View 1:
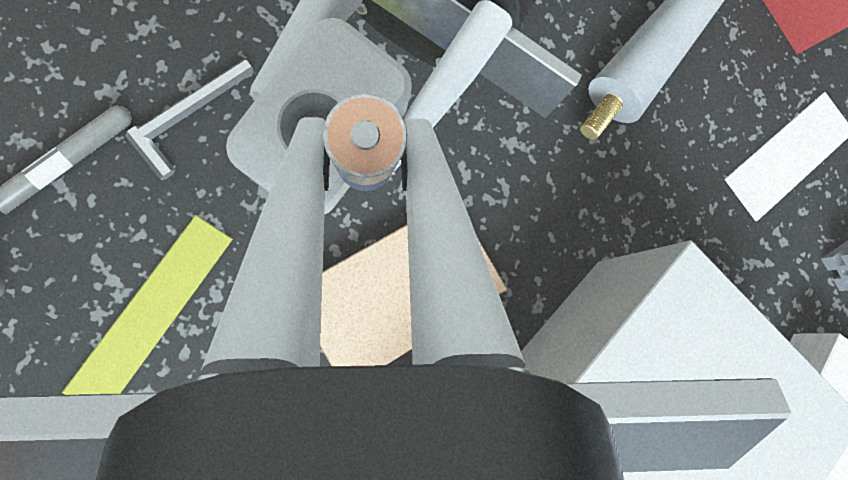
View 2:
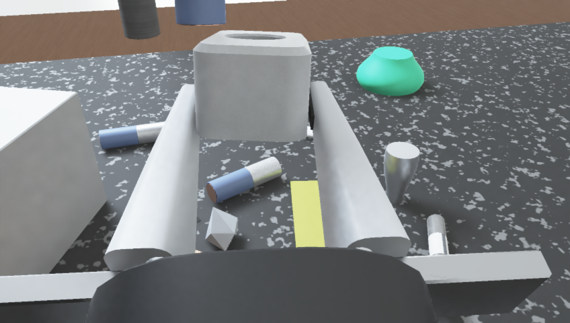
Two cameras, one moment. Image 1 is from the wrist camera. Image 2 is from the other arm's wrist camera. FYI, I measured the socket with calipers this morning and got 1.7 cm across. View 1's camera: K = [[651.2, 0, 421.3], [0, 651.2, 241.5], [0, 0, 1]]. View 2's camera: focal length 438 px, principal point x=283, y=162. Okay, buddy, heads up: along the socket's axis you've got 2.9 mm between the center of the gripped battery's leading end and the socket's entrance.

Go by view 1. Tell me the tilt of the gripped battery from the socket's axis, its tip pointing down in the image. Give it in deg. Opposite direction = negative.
-1
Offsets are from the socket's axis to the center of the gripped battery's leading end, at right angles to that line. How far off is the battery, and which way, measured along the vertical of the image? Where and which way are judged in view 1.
9.1 mm toward the bottom
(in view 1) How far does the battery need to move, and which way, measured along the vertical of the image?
9.1 mm toward the top
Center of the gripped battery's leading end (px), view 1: x=365, y=161
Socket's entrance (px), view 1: x=314, y=126
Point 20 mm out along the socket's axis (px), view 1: x=305, y=110
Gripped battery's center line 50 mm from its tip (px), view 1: x=365, y=135
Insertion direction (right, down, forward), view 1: [-0.07, -0.01, 1.00]
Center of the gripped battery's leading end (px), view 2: x=201, y=24
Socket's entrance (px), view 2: x=255, y=36
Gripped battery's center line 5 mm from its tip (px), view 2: x=200, y=5
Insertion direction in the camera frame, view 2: [-0.03, 0.93, 0.36]
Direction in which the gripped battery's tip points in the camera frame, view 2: [-0.01, 0.94, 0.35]
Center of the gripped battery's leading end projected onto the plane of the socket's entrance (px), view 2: x=201, y=34
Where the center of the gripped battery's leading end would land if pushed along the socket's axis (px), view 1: x=365, y=163
